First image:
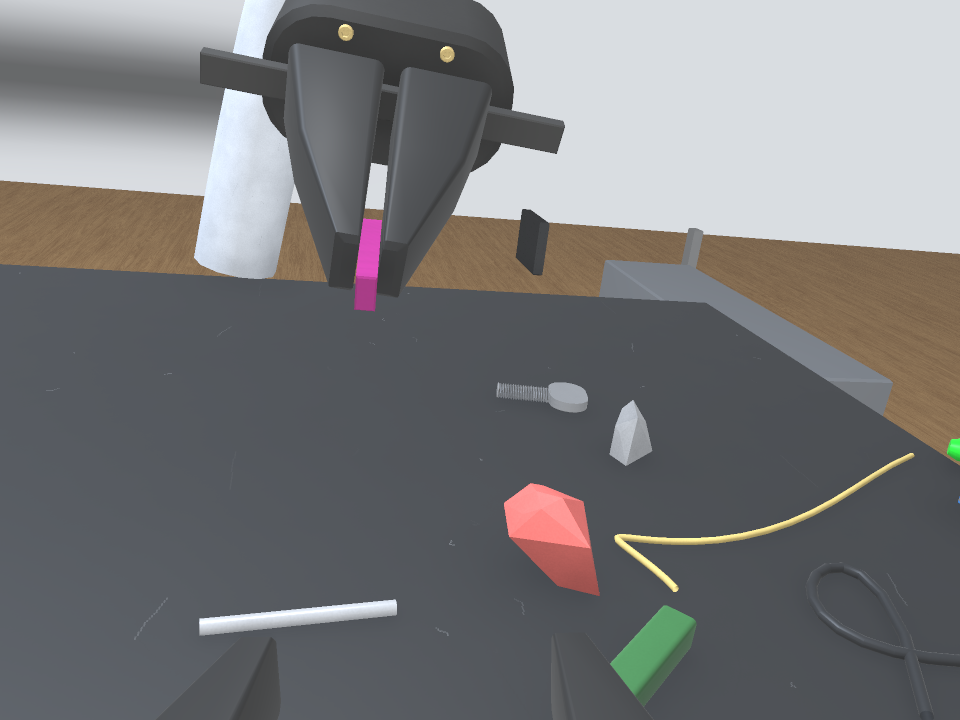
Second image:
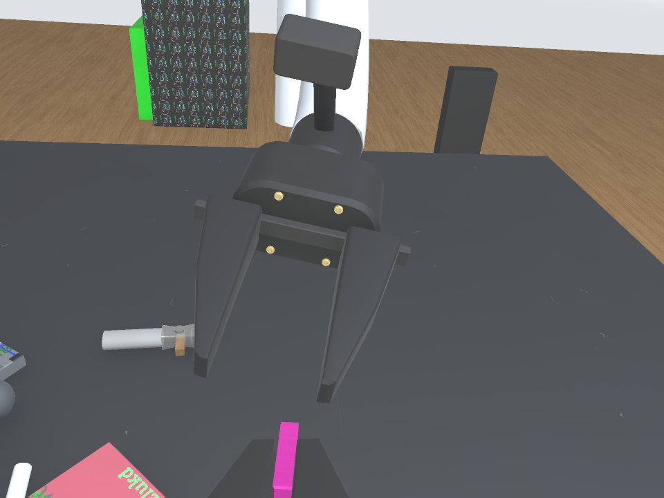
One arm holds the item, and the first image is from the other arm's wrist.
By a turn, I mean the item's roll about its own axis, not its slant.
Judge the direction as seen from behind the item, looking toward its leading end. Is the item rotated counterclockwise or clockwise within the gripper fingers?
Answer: clockwise
